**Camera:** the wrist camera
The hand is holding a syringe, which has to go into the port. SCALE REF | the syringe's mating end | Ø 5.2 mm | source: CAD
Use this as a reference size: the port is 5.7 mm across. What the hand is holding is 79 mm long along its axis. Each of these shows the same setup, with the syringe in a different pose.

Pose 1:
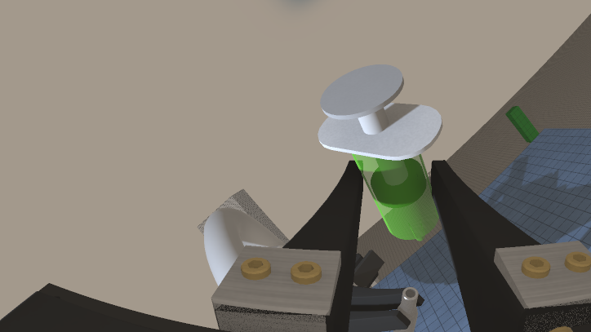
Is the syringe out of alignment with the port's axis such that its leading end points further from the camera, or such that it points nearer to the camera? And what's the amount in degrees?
5° further
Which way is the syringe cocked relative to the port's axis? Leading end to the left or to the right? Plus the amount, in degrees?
17° right
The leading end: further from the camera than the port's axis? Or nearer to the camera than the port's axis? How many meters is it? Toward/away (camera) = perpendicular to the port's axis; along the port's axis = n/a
0.002 m nearer
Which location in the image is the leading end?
(420, 237)
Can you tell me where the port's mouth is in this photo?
(410, 293)
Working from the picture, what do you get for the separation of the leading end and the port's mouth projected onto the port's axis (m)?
0.055

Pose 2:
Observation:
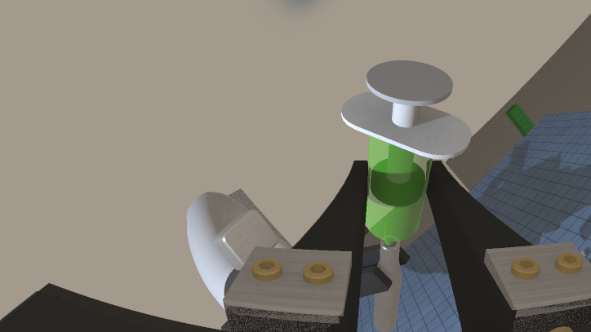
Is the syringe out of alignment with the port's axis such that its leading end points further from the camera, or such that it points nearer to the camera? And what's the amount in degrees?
0°
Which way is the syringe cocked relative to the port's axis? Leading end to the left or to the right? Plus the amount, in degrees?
3° left
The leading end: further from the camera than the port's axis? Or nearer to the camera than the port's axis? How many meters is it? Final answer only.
0.001 m nearer
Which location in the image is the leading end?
(389, 241)
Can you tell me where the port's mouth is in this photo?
(390, 242)
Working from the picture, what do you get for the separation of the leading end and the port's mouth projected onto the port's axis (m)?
0.002

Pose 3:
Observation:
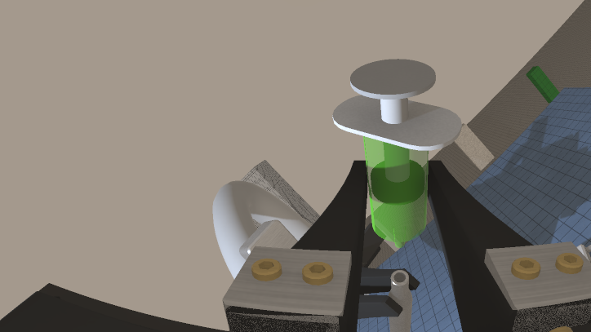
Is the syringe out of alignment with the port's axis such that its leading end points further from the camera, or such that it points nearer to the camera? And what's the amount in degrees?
9° nearer
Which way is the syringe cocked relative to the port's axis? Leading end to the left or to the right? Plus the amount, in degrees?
0°
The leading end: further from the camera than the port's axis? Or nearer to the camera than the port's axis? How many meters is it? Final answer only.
0.004 m further
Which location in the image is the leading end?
(399, 244)
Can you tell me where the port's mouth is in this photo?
(399, 277)
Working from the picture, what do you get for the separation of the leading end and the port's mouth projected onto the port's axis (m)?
0.025

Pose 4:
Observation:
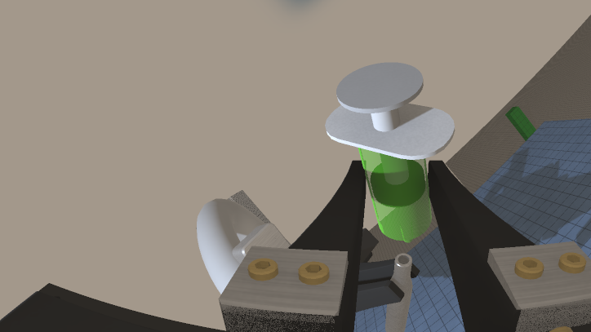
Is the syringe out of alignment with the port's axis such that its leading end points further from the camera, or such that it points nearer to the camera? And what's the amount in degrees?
3° further
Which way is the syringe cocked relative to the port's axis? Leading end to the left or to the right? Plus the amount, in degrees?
9° right
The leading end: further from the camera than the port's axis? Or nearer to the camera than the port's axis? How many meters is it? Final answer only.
0.007 m nearer
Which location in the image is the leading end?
(408, 238)
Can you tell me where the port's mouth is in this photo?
(403, 259)
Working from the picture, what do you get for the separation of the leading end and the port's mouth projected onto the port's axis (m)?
0.026
